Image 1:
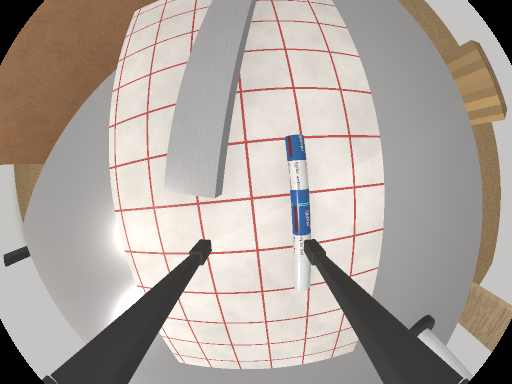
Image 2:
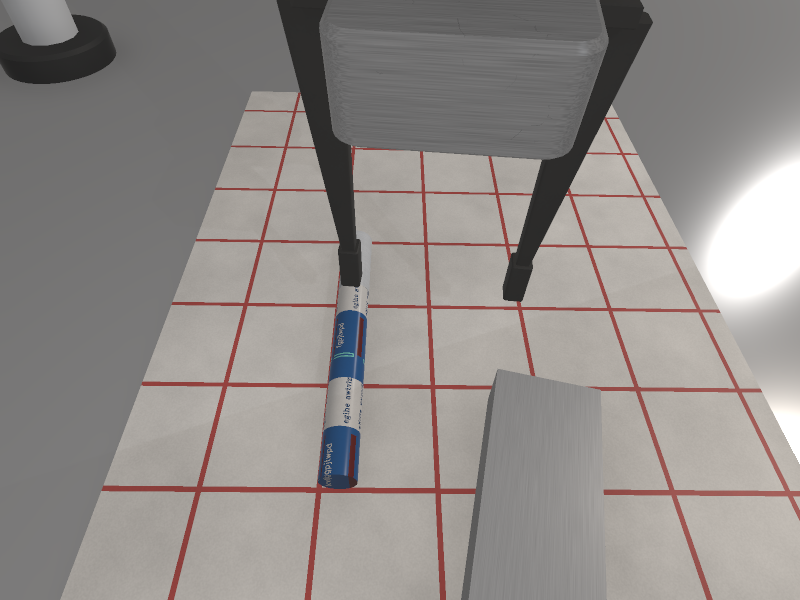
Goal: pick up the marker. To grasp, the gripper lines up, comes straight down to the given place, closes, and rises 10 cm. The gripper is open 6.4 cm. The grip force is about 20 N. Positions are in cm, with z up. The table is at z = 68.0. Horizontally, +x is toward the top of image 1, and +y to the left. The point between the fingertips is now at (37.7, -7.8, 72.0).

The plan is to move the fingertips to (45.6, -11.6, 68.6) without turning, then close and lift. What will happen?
It's held firmly, and lifts cleanly.

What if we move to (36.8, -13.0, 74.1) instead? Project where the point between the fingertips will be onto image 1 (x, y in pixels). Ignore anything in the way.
(340, 268)
